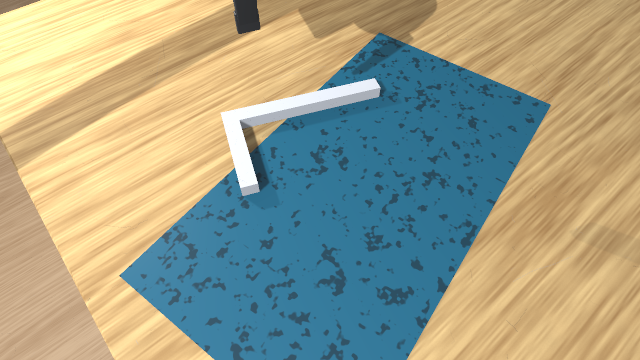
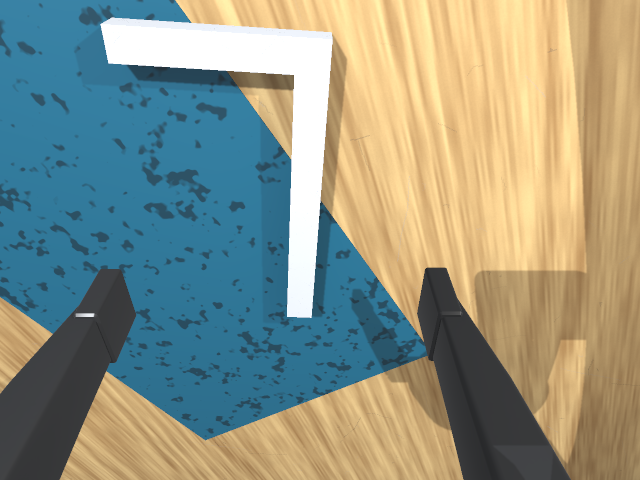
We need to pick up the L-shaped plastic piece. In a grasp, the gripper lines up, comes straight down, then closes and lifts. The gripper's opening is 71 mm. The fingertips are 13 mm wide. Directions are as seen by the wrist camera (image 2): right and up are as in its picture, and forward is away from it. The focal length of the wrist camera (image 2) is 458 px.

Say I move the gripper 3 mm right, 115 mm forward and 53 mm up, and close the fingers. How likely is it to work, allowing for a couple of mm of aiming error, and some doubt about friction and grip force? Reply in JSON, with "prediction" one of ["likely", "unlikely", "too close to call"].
{"prediction": "too close to call"}

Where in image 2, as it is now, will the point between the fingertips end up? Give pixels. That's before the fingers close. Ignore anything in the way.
(304, 158)
